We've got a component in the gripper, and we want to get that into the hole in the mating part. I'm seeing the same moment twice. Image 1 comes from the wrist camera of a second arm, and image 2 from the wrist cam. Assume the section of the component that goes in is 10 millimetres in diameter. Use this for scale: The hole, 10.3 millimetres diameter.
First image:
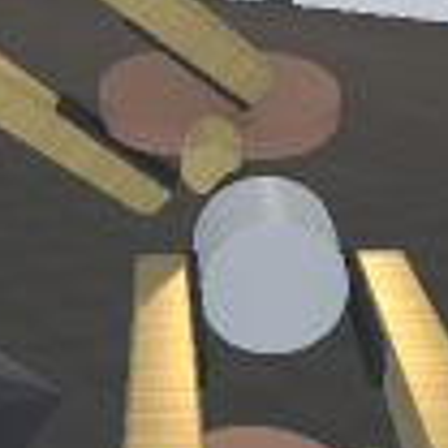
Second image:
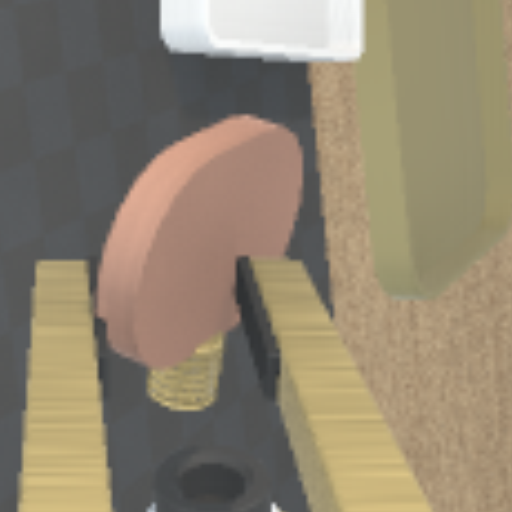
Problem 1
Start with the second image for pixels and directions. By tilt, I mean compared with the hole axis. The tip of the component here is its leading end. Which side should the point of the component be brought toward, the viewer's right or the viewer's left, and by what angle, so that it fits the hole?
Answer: The viewer's right, 10°
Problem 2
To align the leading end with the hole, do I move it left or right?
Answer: Right
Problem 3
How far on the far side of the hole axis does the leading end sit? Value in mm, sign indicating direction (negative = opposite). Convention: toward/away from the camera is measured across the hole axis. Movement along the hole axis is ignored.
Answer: -5.0
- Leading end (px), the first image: (209, 171)
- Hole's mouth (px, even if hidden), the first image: (258, 215)
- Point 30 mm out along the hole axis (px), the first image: (242, 141)
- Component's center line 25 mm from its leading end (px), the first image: (218, 100)
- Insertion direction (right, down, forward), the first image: [-0.02, 0.40, -0.92]
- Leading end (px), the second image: (180, 392)
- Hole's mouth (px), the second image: (211, 477)
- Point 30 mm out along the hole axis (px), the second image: (204, 303)
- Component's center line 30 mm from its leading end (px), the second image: (211, 202)
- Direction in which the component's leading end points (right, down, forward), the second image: [-0.09, 0.92, 0.38]
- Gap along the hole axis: 18.4 mm
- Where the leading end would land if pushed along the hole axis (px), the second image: (185, 498)
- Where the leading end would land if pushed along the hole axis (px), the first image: (216, 219)
